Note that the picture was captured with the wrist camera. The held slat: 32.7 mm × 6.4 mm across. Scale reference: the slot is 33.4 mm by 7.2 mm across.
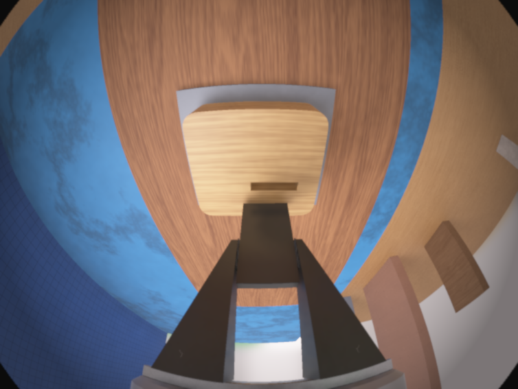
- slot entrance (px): (274, 186)
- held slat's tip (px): (265, 206)
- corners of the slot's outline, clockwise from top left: (250, 182), (297, 182), (296, 190), (250, 190)
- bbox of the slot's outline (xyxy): [250, 182, 297, 190]
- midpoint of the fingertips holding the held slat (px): (266, 244)
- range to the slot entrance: 13.7 cm
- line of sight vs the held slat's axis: 41°
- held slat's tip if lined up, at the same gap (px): (274, 189)
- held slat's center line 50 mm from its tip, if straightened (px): (267, 264)
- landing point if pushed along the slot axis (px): (265, 203)
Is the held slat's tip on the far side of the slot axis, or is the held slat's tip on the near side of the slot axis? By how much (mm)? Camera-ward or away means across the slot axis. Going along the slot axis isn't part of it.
far side, 15 mm
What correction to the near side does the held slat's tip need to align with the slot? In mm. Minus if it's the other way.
15
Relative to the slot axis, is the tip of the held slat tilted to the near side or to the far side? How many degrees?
0°
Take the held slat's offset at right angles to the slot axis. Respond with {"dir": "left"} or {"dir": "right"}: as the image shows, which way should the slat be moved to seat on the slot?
{"dir": "right"}
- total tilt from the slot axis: 0°
